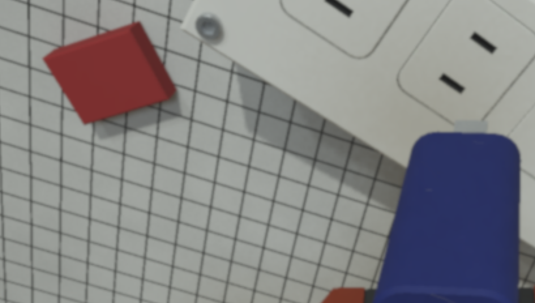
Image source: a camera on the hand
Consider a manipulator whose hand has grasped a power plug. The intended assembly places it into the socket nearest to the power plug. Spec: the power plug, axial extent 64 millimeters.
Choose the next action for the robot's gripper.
Tilt the power plug's tail end 4° right and 3° farther from the camera, pivoting on its leading end. Twist it 36° clockwise, as seen from its tail end. Shift the power plug 1.2 mm farther from the camera. Then push it straight in.
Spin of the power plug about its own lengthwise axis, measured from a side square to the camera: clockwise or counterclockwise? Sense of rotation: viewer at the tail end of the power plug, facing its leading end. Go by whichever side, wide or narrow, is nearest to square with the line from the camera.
Counterclockwise
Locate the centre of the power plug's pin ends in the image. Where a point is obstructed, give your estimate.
x=471, y=152
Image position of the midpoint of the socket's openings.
x=467, y=63
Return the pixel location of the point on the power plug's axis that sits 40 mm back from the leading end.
x=457, y=269
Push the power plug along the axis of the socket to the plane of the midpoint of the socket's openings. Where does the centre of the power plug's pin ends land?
x=468, y=58
